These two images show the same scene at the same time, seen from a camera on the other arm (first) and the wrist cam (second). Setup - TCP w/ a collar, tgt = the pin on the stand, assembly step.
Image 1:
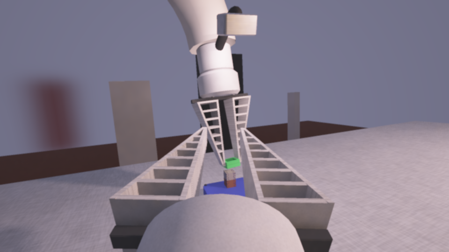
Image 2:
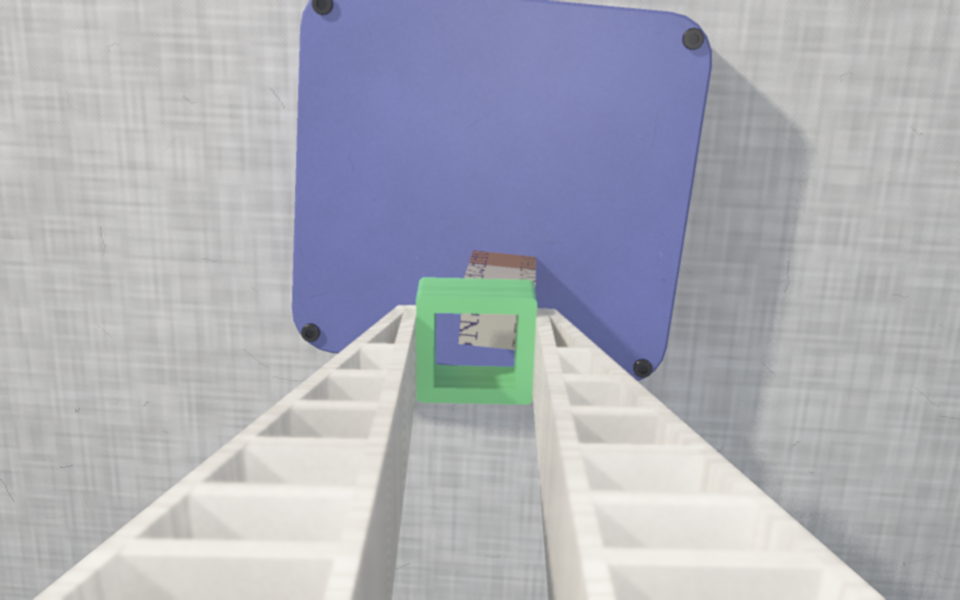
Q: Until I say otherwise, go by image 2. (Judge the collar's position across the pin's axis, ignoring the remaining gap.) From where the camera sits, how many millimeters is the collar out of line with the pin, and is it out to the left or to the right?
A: 4 mm, to the left
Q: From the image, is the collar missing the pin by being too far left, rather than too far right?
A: Yes
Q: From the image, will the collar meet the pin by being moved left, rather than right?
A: No
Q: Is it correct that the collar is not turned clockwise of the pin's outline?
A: Yes
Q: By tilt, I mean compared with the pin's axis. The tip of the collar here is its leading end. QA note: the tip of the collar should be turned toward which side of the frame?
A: Right
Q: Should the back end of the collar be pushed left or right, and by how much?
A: Left, 5°
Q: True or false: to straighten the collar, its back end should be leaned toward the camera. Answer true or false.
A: true
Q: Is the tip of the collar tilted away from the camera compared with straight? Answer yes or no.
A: no
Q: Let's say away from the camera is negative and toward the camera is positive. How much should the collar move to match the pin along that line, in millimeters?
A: +2 mm
